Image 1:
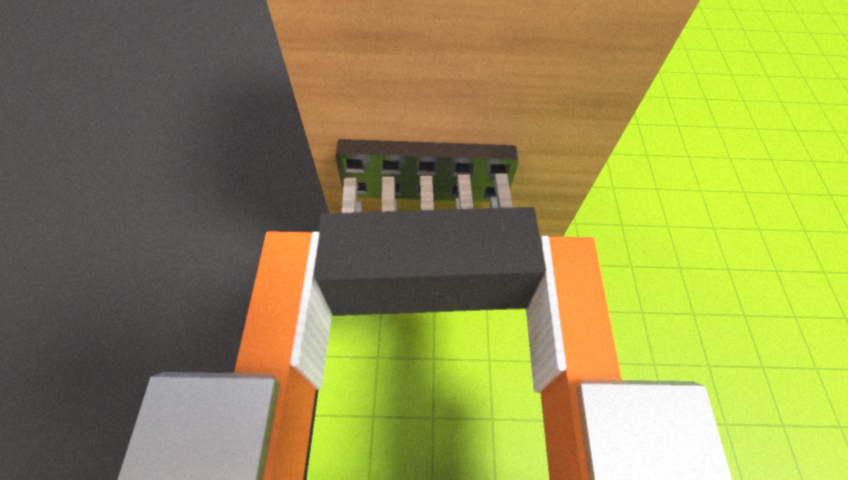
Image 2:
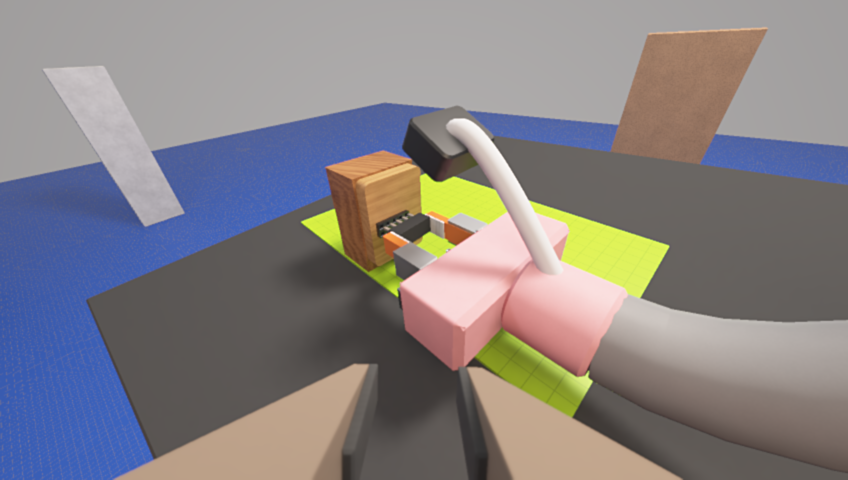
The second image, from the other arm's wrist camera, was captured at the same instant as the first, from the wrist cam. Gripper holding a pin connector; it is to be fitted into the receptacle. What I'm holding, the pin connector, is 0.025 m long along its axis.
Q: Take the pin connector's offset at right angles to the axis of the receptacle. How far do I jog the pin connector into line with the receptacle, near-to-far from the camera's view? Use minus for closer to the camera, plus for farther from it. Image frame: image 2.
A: +0.7 mm
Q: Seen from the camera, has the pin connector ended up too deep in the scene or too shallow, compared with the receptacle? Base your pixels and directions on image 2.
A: Too shallow
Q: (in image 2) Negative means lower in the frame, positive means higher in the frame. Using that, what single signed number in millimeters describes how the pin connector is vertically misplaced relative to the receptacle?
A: +0.8 mm
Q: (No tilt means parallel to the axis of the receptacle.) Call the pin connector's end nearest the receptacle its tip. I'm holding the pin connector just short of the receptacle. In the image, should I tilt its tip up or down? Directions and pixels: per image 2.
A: Up
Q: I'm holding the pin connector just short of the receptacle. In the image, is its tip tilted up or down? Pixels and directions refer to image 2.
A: Down
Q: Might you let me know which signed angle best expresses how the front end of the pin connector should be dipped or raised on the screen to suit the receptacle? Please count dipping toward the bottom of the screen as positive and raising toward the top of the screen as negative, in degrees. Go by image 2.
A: -3°
